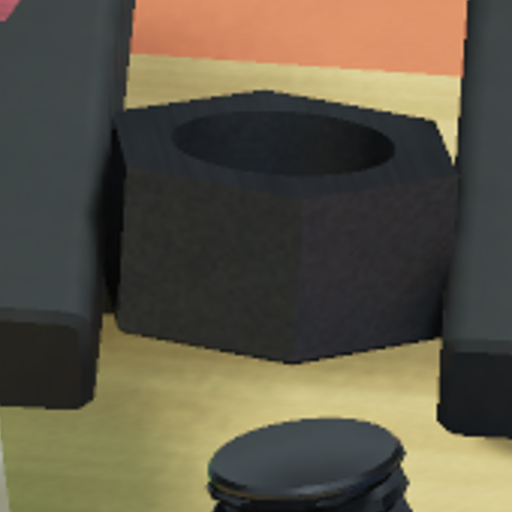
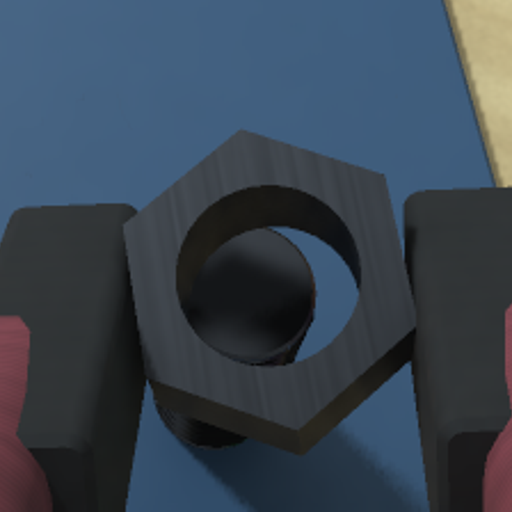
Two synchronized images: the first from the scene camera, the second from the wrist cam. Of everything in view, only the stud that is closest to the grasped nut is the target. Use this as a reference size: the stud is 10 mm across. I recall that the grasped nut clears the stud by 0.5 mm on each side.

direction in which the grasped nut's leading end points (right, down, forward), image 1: [-0.10, 0.96, 0.26]
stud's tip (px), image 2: [246, 289]
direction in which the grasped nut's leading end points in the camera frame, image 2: [0.04, 0.43, 0.90]
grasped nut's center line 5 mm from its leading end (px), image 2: [270, 289]

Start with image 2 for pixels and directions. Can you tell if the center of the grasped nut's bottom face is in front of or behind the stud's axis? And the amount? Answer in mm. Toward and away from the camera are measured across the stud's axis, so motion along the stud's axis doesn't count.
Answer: 2.9 mm in front

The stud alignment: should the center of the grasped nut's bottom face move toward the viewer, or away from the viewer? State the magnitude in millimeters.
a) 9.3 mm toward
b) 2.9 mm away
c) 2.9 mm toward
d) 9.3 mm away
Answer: b
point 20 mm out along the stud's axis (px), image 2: [282, 179]
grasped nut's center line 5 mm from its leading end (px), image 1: [279, 210]

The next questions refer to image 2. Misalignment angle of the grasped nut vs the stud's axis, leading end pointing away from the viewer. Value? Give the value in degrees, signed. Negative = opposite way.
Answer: 6
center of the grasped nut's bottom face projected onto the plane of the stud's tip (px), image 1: [287, 427]
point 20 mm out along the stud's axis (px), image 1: [261, 69]
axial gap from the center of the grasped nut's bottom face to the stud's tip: 6.5 mm
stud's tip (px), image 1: [304, 452]
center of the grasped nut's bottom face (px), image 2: [274, 310]
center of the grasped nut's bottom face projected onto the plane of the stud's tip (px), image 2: [262, 340]
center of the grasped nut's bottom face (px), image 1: [273, 307]

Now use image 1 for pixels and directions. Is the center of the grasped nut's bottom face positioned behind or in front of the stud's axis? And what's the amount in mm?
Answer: 3.6 mm behind
